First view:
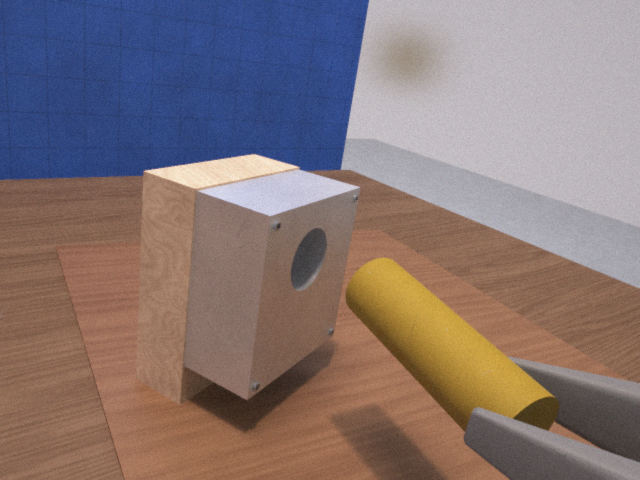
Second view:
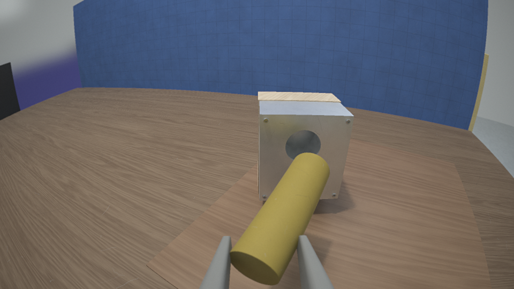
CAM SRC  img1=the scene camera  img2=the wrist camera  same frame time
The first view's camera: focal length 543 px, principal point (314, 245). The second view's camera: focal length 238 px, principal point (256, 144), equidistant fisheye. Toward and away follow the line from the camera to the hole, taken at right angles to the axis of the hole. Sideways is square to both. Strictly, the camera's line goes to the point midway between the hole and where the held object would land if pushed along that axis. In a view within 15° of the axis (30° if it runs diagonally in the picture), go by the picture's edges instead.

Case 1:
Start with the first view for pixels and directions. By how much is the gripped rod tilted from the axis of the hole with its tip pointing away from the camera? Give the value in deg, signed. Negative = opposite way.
23
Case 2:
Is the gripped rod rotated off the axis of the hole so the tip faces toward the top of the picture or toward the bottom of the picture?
Up
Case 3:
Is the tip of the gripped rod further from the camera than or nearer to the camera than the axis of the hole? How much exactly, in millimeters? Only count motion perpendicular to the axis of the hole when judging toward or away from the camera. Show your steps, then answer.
The first view: tip at (373, 286), hole at (309, 259)
The second view: tip at (310, 169), hole at (303, 146)
Let g be the gap along the axis, d the offset away from the first view's camera, and s the offset downward in the first view
s ≈ 1.3 mm
In the first view it looks 33.7 mm out along the axis: 0.9 g + 0.45 d = 33.7
In the second view it looks -0.6 mm across the axis (right is positive): 0.67 d - 0.75 s = -0.6
Solving: g = 37.2 mm, d = 0.6 mm
Answer: Further, 0.6 mm
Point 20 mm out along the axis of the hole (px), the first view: (343, 272)
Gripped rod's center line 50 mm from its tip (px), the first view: (439, 349)
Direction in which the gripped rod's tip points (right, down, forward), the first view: [-0.48, -0.48, 0.74]
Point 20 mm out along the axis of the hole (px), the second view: (307, 157)
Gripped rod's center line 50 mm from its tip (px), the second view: (287, 212)
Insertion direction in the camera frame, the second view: [0.00, -0.45, 0.89]
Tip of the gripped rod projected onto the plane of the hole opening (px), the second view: (303, 148)
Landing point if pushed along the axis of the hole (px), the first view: (309, 262)
